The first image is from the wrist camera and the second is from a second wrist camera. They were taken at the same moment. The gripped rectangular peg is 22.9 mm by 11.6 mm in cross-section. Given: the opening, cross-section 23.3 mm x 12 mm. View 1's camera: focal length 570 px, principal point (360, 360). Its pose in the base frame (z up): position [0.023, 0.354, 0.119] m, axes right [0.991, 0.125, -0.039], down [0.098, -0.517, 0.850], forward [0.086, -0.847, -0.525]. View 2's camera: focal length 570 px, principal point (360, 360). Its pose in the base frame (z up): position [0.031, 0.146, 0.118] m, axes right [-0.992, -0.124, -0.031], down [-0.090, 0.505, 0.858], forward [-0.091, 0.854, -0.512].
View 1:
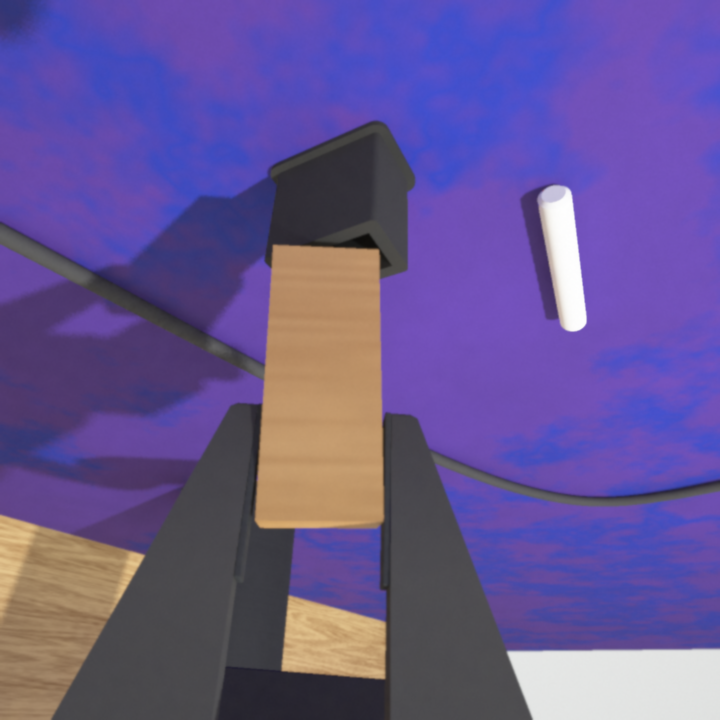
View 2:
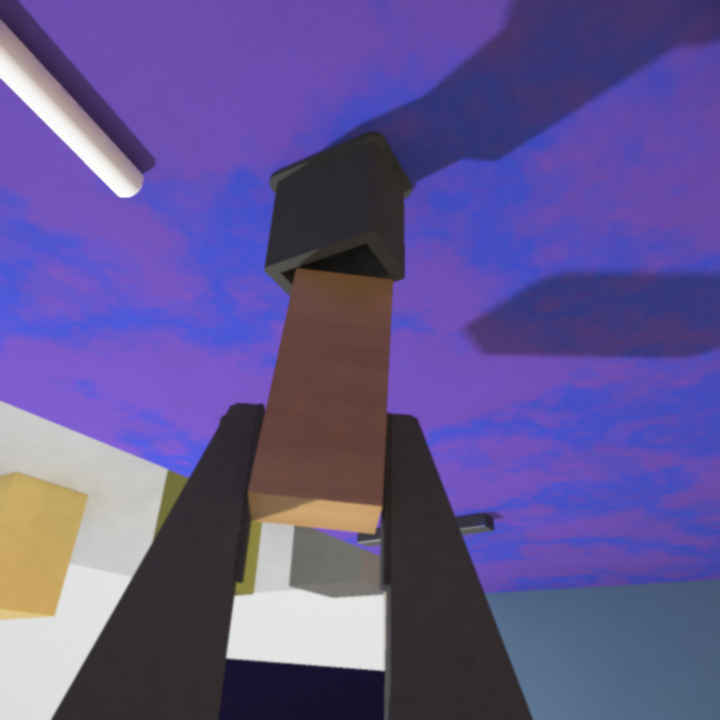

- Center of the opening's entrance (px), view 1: (336, 264)
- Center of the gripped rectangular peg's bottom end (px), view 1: (325, 261)
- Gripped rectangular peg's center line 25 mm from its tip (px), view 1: (323, 364)
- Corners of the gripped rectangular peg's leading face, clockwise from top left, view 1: (273, 245), (379, 249), (373, 277), (276, 273)
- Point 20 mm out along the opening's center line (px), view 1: (330, 335)
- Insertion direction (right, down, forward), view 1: [0.04, -0.85, 0.52]
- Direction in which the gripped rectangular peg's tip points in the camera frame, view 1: [0.00, -0.92, 0.38]
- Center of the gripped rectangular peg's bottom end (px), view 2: (343, 292)
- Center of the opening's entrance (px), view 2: (334, 273)
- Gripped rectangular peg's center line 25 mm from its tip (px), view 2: (332, 372)
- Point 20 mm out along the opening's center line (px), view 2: (329, 344)
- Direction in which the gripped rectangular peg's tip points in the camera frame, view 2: [0.07, -0.76, 0.64]
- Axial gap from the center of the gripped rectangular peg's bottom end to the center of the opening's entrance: 3 mm
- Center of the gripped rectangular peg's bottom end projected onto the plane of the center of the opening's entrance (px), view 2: (343, 283)
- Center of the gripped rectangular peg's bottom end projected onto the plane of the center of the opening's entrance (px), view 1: (326, 253)

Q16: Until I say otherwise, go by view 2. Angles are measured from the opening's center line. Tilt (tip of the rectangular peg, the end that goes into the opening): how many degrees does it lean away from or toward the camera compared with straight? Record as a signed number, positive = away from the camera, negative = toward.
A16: 9°

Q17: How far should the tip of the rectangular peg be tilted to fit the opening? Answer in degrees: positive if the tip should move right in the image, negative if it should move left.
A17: -3°

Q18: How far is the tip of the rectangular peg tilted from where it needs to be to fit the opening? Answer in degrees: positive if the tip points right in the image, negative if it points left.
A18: +3°

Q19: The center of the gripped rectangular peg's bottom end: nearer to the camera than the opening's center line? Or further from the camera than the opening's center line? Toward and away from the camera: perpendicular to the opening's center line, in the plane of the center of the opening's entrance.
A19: Further

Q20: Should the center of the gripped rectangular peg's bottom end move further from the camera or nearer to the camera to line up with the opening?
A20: Nearer

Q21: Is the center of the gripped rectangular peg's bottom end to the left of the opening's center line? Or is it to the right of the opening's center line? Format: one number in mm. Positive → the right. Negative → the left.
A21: 2

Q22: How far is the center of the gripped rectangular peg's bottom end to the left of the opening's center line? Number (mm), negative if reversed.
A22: -2

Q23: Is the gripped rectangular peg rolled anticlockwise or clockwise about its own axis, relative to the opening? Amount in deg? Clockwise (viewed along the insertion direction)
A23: Clockwise, 33°

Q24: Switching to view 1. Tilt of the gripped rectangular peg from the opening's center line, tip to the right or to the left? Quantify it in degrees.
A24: Left, 3°
